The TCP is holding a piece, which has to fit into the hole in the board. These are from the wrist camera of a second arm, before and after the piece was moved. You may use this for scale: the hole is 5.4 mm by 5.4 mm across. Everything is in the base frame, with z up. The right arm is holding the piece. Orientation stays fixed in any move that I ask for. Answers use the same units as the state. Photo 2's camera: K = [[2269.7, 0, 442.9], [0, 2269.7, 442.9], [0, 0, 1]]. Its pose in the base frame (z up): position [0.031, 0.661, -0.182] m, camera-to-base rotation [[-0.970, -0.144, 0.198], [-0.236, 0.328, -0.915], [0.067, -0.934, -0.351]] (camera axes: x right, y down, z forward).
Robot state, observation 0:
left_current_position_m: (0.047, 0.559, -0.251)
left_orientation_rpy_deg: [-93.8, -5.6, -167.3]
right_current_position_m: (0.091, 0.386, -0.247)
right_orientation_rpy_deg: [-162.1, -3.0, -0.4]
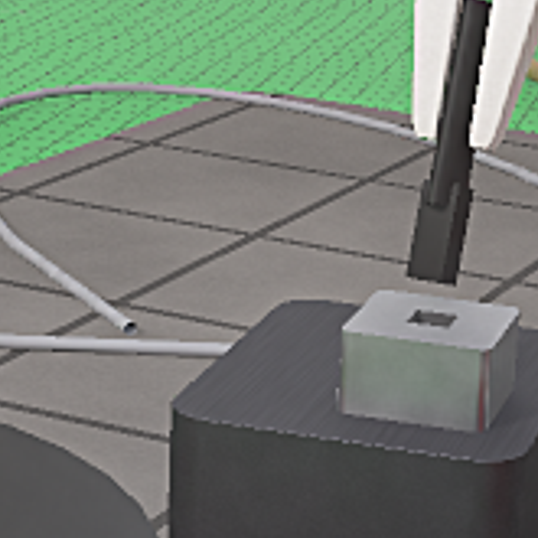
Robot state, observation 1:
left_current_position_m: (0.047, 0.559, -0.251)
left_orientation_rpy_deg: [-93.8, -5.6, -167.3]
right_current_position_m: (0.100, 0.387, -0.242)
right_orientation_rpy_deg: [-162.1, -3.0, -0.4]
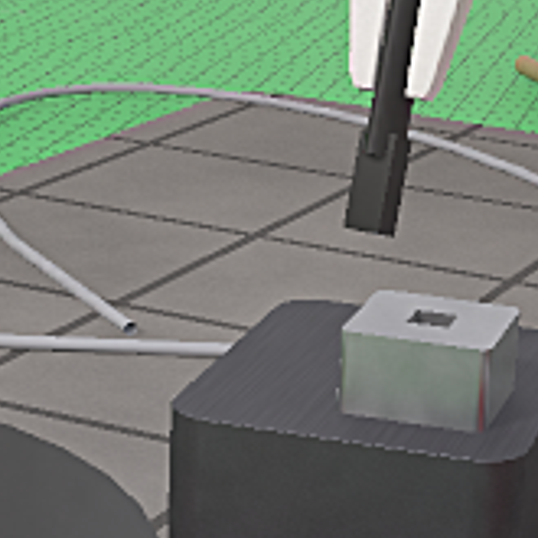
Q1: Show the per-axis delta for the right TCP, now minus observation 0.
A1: (0.009, 0.001, 0.005)
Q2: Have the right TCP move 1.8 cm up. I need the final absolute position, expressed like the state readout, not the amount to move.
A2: (0.100, 0.387, -0.224)
